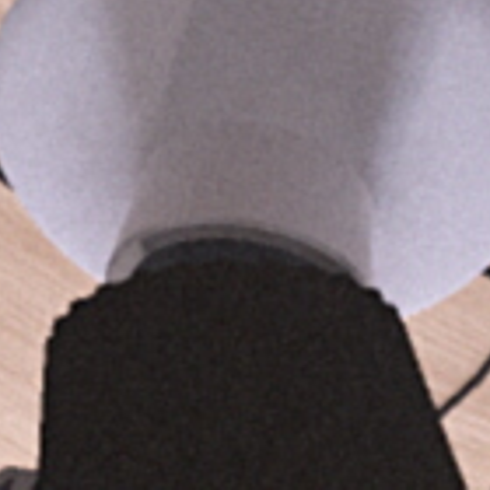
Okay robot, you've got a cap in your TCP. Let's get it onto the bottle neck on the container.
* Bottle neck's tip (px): [237, 310]
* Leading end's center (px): [228, 362]
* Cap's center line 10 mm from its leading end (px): [241, 447]
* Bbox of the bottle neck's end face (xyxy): [109, 224, 368, 380]
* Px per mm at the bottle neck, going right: 10.1
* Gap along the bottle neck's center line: 7 mm
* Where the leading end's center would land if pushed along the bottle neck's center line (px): [236, 310]
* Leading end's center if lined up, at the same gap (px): [228, 362]
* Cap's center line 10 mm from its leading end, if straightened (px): [215, 443]

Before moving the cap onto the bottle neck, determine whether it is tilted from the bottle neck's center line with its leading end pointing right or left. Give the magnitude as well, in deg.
13° left

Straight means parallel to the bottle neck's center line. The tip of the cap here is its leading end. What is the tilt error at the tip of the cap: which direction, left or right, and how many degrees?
Left, 13°

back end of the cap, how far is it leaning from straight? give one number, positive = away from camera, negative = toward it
+3°
